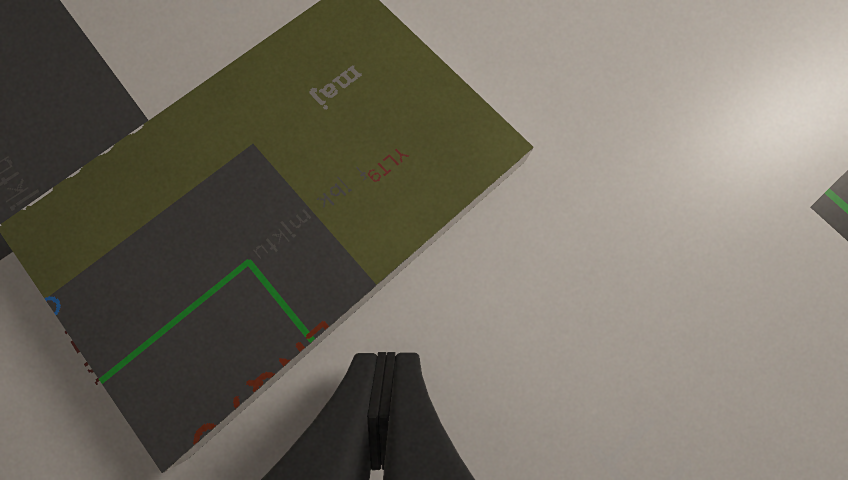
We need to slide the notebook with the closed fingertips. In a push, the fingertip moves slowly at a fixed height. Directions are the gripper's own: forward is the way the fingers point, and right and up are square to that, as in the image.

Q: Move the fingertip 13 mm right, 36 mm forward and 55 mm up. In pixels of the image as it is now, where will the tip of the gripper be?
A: (429, 167)

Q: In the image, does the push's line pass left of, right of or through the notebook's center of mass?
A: Right of it

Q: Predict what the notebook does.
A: It slides, and turns counterclockwise by about 20° (seen from above).

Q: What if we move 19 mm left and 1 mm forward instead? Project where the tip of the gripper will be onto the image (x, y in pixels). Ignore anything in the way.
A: (322, 372)

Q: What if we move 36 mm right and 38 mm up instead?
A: (518, 254)

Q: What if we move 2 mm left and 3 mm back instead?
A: (379, 383)
